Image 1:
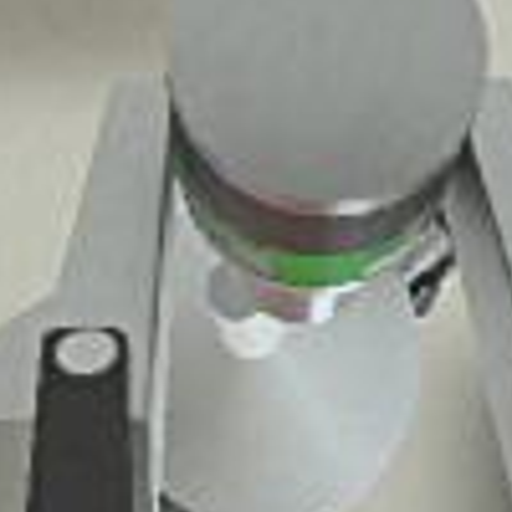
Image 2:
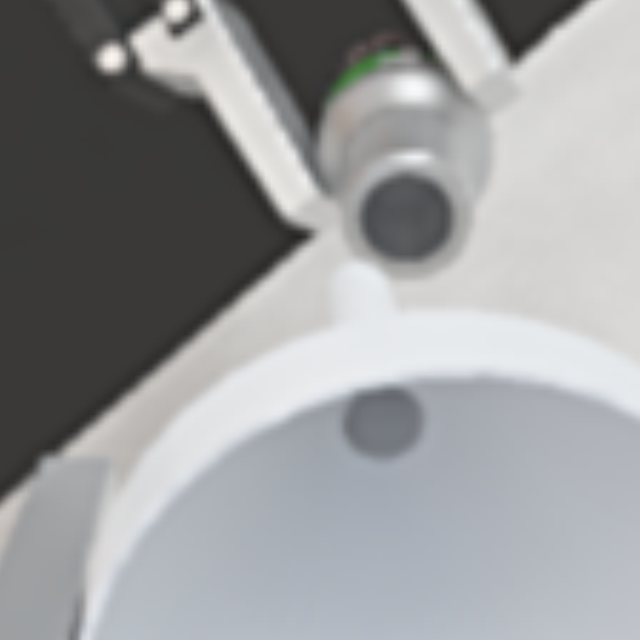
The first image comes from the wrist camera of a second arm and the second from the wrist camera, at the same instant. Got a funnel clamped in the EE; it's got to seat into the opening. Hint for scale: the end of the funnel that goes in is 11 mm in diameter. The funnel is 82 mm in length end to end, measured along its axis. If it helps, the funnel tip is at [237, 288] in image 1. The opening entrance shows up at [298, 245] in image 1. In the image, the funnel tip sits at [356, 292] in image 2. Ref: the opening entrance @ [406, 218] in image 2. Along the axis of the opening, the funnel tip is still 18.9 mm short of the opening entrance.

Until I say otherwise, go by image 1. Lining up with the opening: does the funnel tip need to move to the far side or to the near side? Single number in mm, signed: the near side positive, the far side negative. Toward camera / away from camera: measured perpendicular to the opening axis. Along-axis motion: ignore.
-1
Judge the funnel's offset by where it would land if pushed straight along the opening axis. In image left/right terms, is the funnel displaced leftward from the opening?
Yes
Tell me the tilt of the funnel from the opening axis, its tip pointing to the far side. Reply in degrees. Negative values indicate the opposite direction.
-6
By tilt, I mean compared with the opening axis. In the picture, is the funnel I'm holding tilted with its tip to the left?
Yes
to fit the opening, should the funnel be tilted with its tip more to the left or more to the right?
right
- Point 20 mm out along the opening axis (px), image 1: [293, 286]
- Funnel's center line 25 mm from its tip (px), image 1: [247, 313]
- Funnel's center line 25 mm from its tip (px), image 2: [374, 377]
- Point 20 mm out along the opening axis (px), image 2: [406, 265]
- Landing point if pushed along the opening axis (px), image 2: [360, 246]
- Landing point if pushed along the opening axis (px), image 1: [237, 249]
